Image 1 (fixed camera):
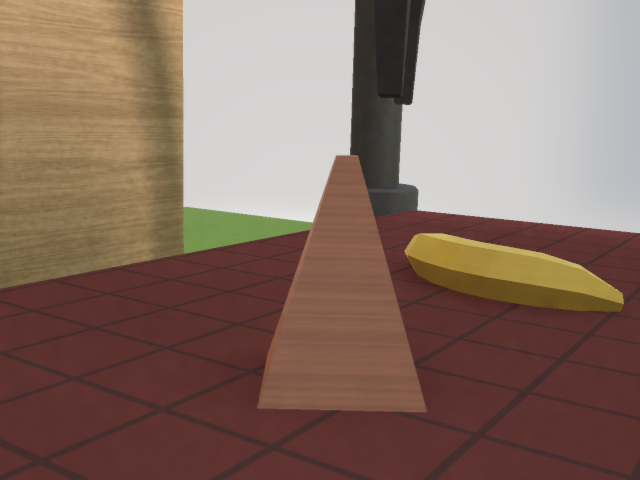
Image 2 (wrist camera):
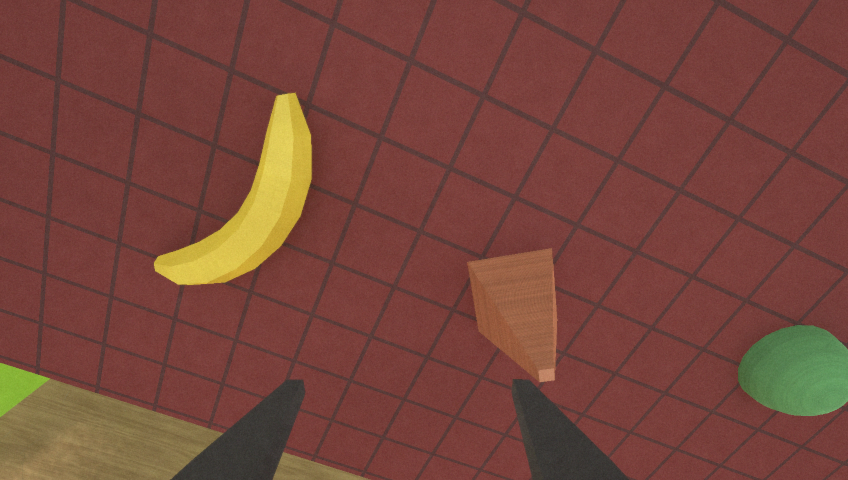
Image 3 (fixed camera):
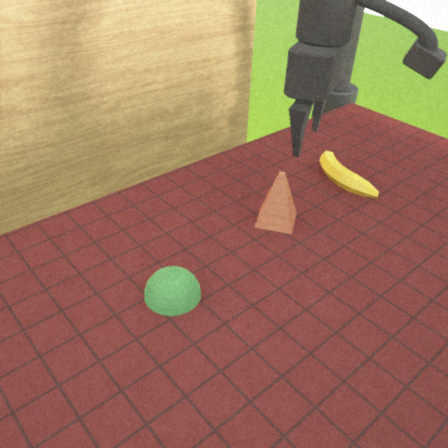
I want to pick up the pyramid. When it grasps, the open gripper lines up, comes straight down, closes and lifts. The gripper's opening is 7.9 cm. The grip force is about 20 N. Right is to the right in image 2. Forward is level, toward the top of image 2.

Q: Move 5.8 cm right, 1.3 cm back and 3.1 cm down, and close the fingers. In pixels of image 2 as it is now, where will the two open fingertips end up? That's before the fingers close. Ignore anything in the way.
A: [450, 360] and [621, 360]

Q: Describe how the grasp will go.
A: It's held firmly, and lifts cleanly.
